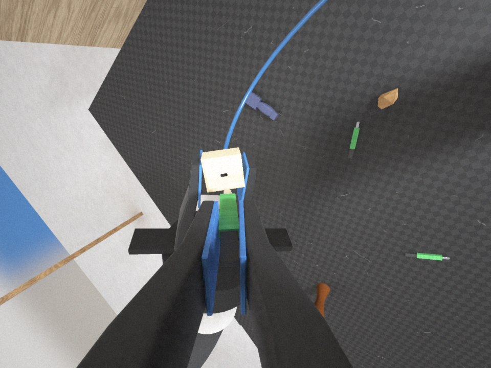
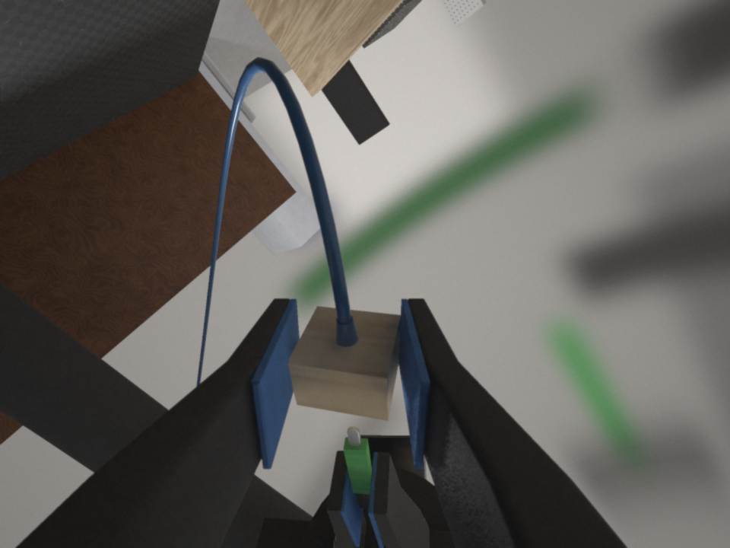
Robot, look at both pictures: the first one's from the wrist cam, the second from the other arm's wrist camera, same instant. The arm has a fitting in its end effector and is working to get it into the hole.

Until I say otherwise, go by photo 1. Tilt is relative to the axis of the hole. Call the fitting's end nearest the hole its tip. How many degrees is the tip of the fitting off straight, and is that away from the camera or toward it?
2°, away from the camera
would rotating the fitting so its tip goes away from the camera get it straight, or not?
no
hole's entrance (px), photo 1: [223, 175]
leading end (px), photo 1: [227, 190]
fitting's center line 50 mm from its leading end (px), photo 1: [230, 254]
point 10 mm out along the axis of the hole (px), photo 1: [224, 181]
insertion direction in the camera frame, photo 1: [-0.11, -0.40, 0.91]
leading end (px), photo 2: [352, 428]
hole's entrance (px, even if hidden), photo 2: [351, 382]
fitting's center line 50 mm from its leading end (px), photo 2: [366, 501]
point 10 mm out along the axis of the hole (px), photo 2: [354, 406]
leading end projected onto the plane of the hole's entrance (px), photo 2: [347, 384]
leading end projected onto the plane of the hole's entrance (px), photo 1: [226, 175]
